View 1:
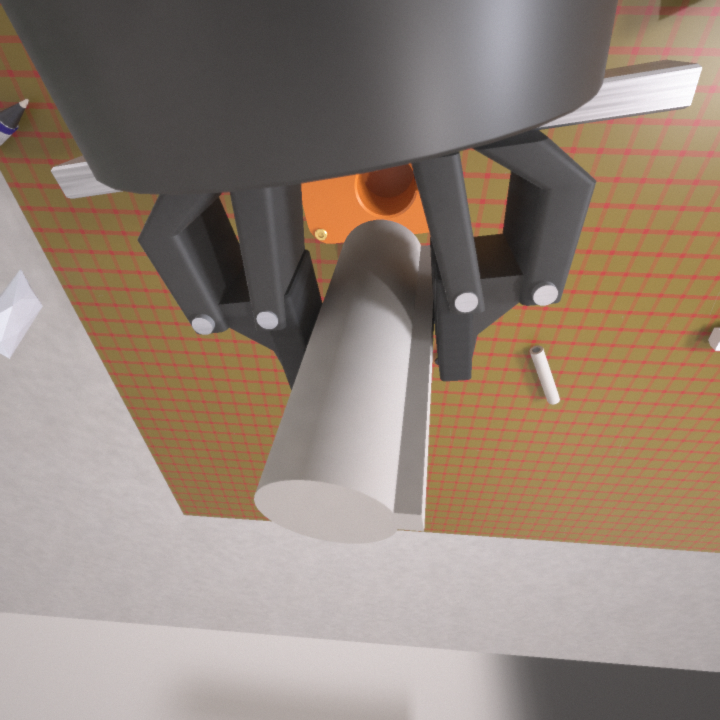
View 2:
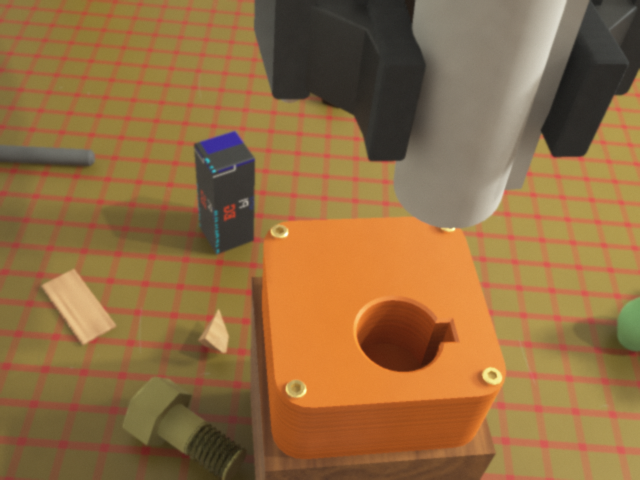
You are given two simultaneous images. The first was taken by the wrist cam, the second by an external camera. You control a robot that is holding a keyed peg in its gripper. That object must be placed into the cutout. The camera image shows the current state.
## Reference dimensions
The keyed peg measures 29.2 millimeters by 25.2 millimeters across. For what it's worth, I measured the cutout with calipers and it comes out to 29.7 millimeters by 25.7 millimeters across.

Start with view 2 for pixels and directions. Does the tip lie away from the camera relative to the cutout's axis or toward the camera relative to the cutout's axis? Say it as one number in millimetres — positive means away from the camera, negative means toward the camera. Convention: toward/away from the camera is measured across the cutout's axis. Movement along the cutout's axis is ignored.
-1.5

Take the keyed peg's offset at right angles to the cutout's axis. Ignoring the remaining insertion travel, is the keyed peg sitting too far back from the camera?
No.

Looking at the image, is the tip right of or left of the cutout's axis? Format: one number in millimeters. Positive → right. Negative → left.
+1.2

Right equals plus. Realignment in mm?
-1.2 mm

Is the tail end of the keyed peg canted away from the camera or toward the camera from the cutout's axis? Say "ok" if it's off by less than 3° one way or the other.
Toward

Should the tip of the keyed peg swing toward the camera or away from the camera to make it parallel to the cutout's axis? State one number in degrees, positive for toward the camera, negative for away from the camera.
+8

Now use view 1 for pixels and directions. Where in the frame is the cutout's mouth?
[386, 186]

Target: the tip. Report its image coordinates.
[382, 257]

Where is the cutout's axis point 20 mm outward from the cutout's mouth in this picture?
[384, 202]

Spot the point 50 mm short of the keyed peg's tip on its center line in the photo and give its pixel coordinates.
[355, 379]

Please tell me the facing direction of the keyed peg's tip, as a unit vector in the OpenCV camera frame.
[0.15, -0.72, 0.68]

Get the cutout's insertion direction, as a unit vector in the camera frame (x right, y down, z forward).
[0.07, -0.63, 0.77]

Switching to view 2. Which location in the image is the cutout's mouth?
[399, 333]

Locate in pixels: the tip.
[447, 184]

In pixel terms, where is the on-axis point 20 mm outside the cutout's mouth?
[410, 293]

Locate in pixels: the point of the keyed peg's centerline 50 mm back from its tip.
[486, 9]

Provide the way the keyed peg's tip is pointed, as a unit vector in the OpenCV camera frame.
[0.01, 0.55, 0.83]

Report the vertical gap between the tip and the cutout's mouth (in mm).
65.7 mm

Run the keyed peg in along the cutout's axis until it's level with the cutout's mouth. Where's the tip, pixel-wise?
[401, 338]

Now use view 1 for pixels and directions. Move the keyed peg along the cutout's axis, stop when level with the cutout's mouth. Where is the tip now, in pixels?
[387, 191]

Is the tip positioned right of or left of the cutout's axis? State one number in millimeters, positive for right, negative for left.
+0.9

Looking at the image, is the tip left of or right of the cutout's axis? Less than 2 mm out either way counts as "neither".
neither

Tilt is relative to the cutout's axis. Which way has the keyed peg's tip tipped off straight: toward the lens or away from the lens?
Toward the lens, by 7°.

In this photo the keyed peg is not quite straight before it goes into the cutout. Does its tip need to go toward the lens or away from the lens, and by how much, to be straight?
Away from the lens, 7°

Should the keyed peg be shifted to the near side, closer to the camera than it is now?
Yes
